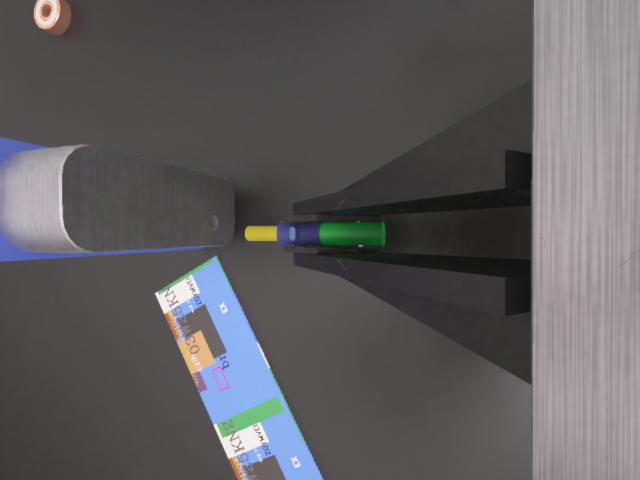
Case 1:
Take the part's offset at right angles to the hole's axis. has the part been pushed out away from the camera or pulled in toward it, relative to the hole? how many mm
pushed out away from the camera, 5 mm
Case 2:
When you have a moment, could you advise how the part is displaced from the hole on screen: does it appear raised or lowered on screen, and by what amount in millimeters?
Lowered, 4 mm
